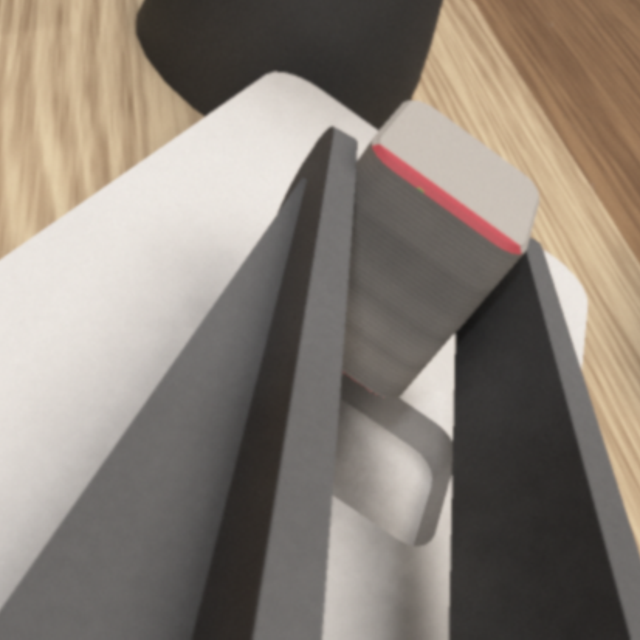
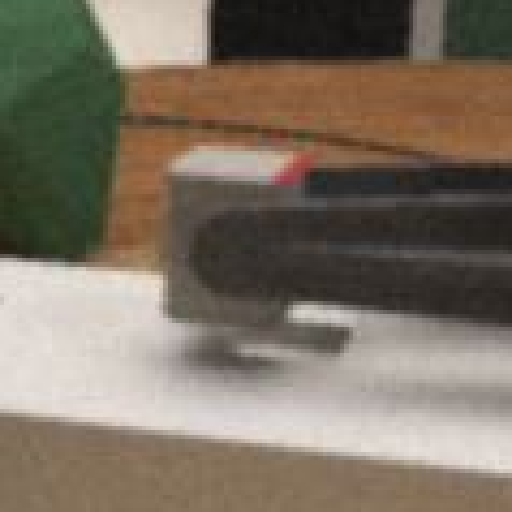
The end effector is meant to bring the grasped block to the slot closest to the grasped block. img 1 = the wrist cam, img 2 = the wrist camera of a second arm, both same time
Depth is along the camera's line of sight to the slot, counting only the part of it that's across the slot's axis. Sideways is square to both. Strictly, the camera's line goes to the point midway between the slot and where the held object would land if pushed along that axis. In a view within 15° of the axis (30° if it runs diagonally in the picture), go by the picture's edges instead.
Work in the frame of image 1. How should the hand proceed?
Move the grasped block 11.6 mm right and 5.3 mm toward the camera. Then slide it straight in.

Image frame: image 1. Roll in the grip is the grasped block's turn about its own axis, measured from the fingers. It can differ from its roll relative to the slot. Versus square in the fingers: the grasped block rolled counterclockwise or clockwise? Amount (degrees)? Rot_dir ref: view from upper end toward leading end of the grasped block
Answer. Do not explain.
Clockwise, 15°
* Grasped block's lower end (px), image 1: [349, 318]
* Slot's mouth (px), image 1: [376, 446]
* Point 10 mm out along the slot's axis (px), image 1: [424, 391]
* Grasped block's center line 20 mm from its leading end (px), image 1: [445, 193]
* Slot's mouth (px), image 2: [287, 338]
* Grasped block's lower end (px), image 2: [231, 310]
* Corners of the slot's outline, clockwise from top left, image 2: [243, 313], [356, 326], [335, 364], [214, 350]
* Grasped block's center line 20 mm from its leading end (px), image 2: [236, 184]
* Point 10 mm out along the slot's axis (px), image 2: [290, 278]
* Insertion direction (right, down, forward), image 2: [-0.06, 0.92, 0.38]
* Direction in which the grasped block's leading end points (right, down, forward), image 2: [-0.06, 0.92, 0.38]
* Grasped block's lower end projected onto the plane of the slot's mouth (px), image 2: [229, 354]
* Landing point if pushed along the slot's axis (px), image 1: [318, 359]
